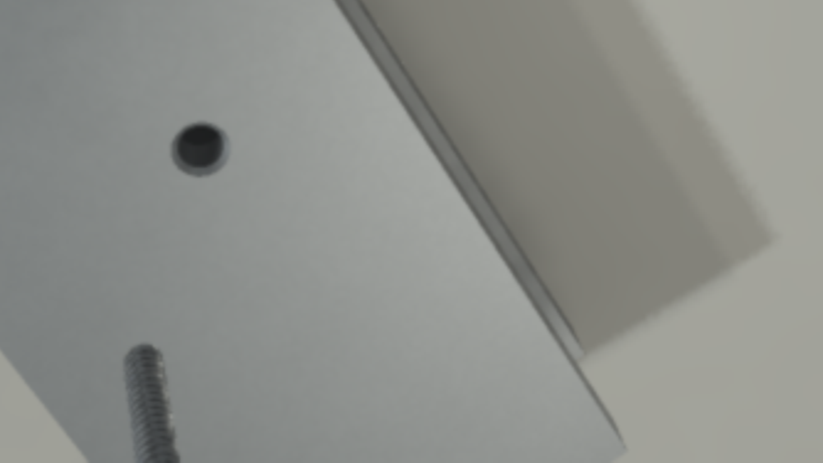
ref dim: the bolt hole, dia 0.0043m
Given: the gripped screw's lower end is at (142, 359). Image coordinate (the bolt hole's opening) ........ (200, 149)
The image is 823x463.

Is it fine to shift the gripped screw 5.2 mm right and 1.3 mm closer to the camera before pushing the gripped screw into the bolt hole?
No. Swing the gripped screw's tail end 5° left, pivoting on its tip. Then make that move, and guide it straight in.

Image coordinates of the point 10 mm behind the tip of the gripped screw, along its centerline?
(155, 449)

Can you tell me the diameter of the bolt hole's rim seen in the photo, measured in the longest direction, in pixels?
47 px

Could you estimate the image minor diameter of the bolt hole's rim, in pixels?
42 px

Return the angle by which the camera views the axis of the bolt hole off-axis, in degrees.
27°

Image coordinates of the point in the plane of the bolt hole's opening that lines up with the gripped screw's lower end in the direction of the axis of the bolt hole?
(144, 165)
